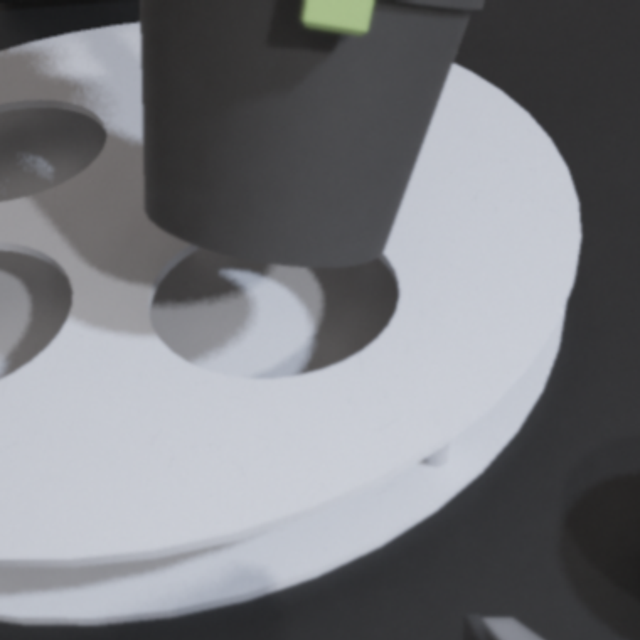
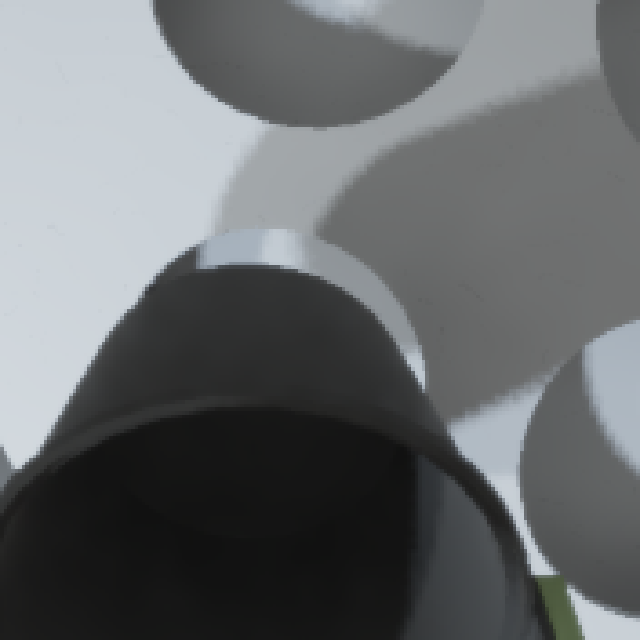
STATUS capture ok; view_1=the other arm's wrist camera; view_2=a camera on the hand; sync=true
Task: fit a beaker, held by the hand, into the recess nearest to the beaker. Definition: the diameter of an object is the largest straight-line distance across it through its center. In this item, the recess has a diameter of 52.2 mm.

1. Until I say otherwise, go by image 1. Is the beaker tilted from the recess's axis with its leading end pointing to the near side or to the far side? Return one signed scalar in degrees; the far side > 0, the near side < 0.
-17
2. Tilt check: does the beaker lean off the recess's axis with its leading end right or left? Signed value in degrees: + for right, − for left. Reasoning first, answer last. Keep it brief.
Leading end at (266, 222)
30 mm back along its center line: (293, 58)
If it were straight, that would be at (253, 71)
The difference has a component of 42.1 px right
At about 5.75 px/mm, that's 42.1 / 5.75 = 7.3 mm
Its rear end leans asin(7.3 / 30) = 14° that way, so its leading end points left
=> -14
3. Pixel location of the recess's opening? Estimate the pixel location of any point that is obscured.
(272, 291)
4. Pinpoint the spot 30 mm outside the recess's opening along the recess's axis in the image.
(261, 160)
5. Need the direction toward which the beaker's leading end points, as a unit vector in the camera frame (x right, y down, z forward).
[-0.15, 0.84, 0.52]
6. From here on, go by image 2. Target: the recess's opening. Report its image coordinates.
(265, 387)
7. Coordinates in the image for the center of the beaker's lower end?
(249, 414)
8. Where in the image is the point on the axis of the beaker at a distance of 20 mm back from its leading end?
(249, 498)
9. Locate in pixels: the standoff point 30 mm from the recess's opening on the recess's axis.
(208, 444)
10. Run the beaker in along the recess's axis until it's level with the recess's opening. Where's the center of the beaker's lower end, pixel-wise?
(275, 388)
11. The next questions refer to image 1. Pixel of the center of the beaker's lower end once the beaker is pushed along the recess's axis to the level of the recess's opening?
(271, 287)
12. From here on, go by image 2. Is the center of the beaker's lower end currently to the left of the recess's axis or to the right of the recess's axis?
right
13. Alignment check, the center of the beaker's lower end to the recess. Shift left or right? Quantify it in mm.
left, 1.6 mm
